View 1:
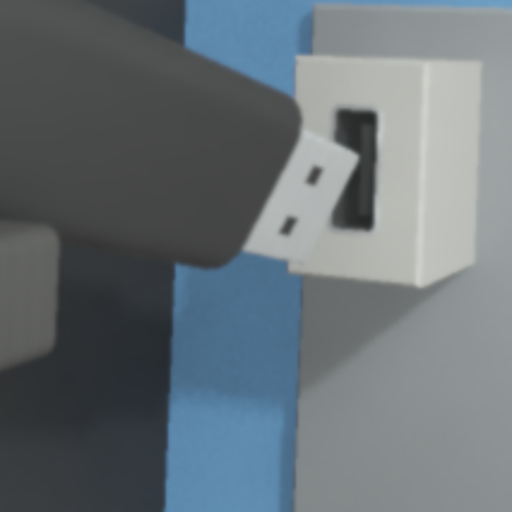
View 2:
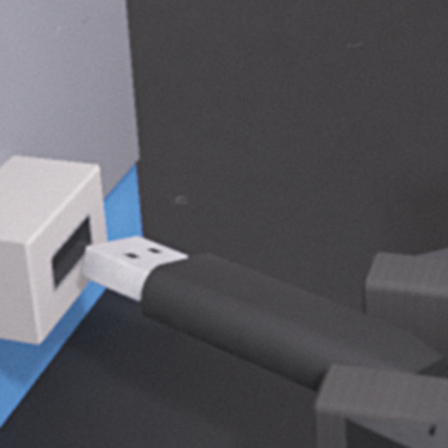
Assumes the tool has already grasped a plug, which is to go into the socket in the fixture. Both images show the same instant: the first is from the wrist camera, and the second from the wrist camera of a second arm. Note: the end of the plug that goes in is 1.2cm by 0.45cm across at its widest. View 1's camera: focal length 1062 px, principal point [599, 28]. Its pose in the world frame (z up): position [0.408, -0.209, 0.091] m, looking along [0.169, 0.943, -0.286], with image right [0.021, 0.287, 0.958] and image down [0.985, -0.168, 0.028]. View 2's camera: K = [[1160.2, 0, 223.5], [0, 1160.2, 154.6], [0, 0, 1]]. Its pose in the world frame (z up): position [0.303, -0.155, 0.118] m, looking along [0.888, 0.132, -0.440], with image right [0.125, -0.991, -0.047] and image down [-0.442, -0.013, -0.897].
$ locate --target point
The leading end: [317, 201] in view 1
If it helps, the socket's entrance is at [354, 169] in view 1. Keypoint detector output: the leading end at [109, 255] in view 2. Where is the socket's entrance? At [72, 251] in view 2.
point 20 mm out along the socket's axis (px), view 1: [239, 192]
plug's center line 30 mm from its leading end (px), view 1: [100, 133]
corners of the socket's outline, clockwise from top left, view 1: [335, 108], [379, 110], [374, 232], [330, 228]
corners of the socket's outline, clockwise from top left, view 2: [88, 214], [92, 245], [54, 290], [50, 258]
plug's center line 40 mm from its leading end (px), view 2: [352, 356]
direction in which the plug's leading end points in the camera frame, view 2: [-0.82, -0.27, 0.51]
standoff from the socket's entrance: 4.3 mm
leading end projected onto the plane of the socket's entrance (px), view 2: [82, 251]
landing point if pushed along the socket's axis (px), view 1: [339, 196]
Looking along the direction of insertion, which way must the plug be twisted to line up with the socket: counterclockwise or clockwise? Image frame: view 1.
counterclockwise
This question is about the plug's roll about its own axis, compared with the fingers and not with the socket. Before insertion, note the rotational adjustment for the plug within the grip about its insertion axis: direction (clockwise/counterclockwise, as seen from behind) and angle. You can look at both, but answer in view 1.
Counterclockwise, 18.7°
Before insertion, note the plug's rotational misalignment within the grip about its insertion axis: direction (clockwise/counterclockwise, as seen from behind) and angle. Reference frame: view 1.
Clockwise, 18.7°
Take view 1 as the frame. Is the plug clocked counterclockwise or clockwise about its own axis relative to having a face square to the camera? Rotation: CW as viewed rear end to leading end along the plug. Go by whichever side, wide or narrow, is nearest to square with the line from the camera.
clockwise
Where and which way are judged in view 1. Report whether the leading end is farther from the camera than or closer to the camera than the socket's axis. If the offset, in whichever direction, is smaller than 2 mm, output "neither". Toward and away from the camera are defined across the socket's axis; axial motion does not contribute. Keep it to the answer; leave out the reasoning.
farther
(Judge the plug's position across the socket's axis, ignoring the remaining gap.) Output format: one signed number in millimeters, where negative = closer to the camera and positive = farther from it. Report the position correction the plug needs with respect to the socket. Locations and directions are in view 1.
-2.4
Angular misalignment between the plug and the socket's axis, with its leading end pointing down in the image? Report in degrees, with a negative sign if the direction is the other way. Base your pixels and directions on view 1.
17.3
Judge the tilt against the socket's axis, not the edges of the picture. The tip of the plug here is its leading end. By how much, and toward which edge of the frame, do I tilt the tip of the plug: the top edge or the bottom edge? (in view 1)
17.3° toward the top edge
